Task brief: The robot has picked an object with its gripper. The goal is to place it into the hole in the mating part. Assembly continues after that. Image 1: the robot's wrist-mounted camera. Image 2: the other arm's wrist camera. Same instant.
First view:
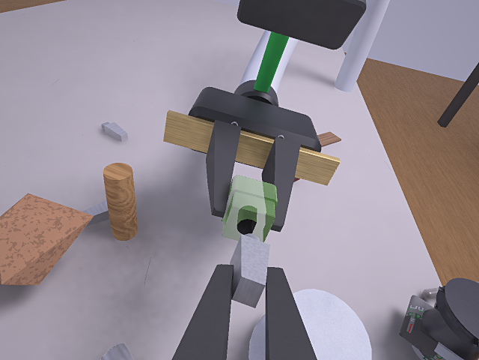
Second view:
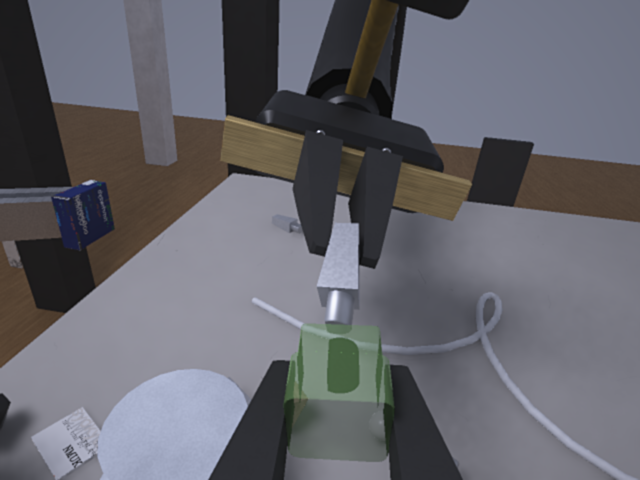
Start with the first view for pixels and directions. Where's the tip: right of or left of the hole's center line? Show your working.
Tip at (250, 243), hole at (247, 227)
Gap along the axis ≈ 9.4 mm
Pushed straight in, it lands at (250, 229)
Its miss has a component of 2.9 px right
Scale that way ≈ 2.06 px/mm
Offset = 2.9 / 2.06 = 1.4 mm
Answer: Right

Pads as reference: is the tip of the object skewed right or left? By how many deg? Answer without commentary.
0°

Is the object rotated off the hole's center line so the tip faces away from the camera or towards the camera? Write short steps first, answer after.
If it were straight, the object would be seen about 46° from end-on
It's seen about 25° from end-on
Its tail end leans 46 - 25 = 21° towards the camera, so its tip points away from the camera
Answer: Away

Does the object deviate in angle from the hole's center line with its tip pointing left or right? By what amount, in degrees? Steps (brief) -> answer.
Tip at (250, 243)
30 mm back along its center line: (248, 279)
If it were straight, that would be at (247, 303)
The difference has a component of 0.3 px right
At about 2.75 px/mm, that's 0.3 / 2.75 = 0.1 mm
Its tail end leans asin(0.1 / 30) = 0° that way
Answer: 0°

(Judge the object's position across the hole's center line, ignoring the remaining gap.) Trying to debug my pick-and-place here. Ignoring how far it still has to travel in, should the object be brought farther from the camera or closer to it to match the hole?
Closer
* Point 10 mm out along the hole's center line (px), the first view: (246, 242)
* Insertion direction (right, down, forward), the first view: [0.06, -0.56, 0.83]
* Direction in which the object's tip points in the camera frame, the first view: [0.05, -0.21, 0.98]
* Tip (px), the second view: (335, 327)
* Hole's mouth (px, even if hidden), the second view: (339, 350)
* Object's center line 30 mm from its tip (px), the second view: (345, 248)
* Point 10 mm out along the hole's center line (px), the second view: (340, 325)
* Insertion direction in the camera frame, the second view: [-0.06, 0.54, -0.84]
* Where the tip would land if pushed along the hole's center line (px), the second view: (334, 352)
